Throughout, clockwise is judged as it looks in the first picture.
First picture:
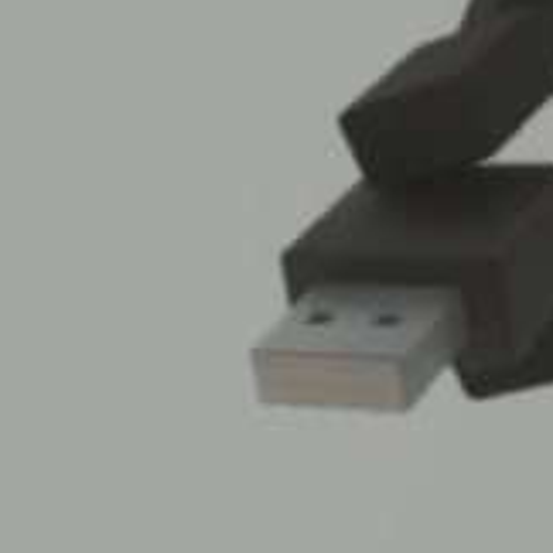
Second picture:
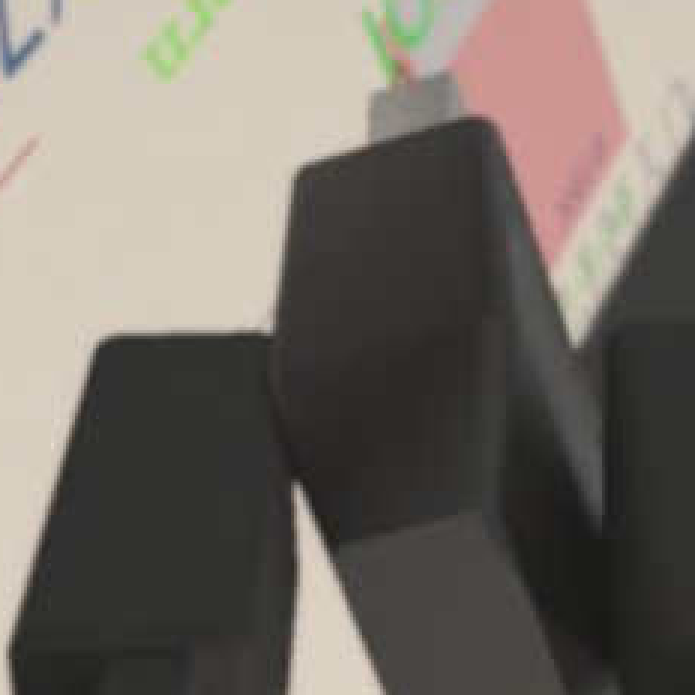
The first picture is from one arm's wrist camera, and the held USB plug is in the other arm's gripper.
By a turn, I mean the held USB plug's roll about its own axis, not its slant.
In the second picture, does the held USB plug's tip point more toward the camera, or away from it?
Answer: Away

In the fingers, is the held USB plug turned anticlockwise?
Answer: No
